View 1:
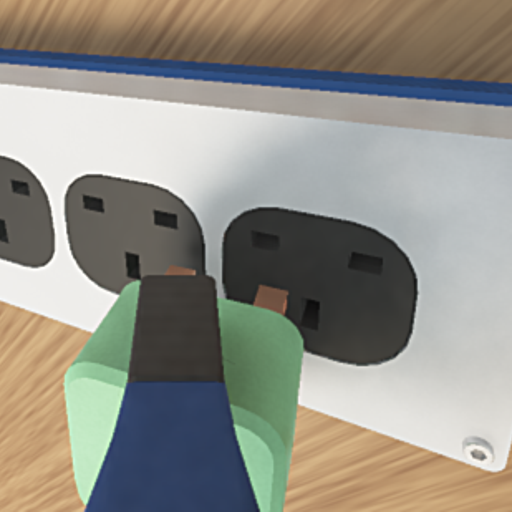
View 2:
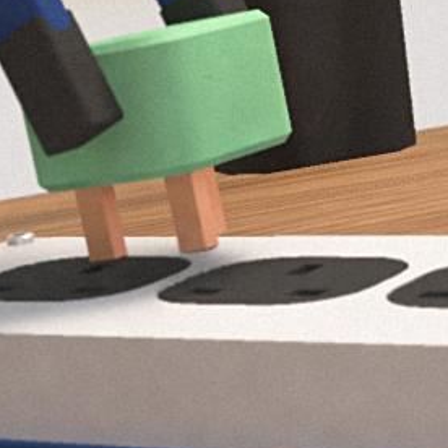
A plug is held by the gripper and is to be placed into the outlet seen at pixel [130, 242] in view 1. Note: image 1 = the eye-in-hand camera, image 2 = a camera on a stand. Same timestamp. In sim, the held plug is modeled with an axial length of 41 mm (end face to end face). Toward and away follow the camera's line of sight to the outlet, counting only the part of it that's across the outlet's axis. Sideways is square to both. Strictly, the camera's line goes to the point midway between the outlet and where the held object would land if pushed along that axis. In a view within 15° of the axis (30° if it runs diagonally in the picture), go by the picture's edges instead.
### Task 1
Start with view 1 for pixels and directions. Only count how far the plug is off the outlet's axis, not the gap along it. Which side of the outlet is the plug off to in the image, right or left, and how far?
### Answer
Right, 30 mm

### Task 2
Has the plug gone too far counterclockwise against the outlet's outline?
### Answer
No

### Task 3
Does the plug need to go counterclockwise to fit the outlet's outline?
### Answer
Yes

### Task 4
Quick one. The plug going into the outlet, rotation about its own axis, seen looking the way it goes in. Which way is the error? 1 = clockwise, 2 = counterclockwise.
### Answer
1

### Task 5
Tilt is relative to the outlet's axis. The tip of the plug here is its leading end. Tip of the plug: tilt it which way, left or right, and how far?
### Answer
4.9° to the right
